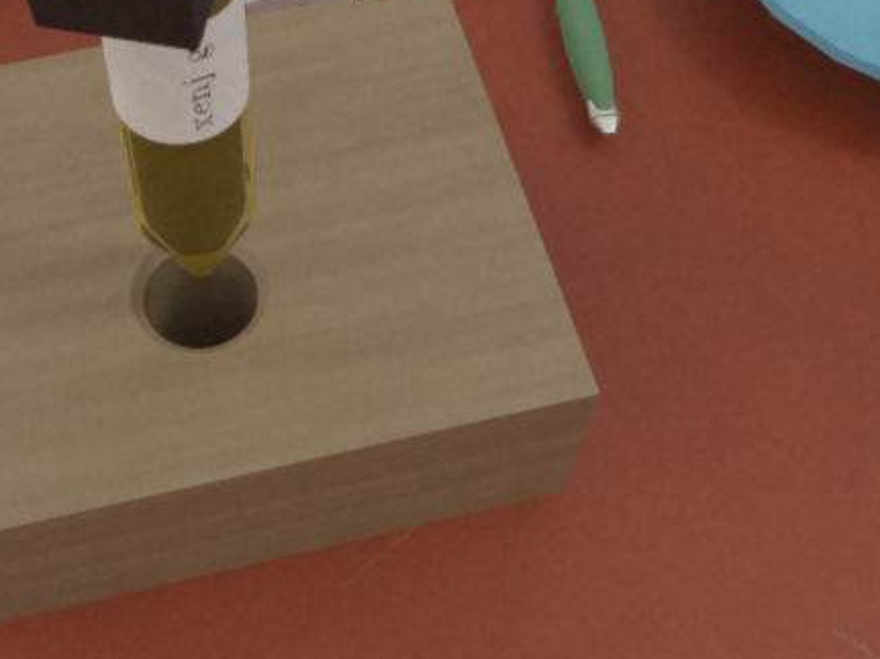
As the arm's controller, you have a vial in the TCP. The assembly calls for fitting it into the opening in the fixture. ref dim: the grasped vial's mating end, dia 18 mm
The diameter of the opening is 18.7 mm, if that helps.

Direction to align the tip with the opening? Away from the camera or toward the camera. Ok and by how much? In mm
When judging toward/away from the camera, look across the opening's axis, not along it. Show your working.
Tip at (201, 264), opening at (199, 291)
Gap along the axis ≈ 5.1 mm
Pushed straight in, it lands at (203, 281)
Its miss has a component of 9.8 px away from the camera
Scale that way ≈ 5.39 px/mm
Offset = 9.8 / 5.39 = 1.8 mm
=> 1.8 mm toward
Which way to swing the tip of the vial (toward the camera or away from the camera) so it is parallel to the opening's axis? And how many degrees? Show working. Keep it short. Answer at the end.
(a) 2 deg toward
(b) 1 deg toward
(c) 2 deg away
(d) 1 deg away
Tip at (201, 264)
50 mm back along its center line: (176, 51)
If it were straight, that would be at (171, 62)
The difference has a component of 10.5 px away from the camera
At about 6.17 px/mm, that's 10.5 / 6.17 = 1.7 mm
Its back end leans asin(1.7 / 50) = 2° that way, so its tip points toward the camera
=> c
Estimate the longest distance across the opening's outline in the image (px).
117
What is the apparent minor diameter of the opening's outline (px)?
100
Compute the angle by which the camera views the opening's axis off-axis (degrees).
30
